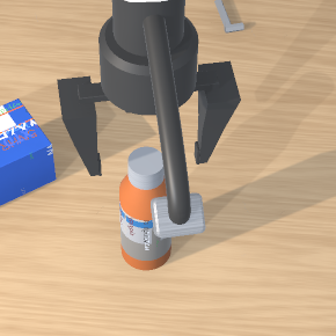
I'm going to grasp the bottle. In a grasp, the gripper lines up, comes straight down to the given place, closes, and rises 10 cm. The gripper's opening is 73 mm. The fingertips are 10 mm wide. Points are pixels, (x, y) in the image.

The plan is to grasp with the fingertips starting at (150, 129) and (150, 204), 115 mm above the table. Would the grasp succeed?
Yes.
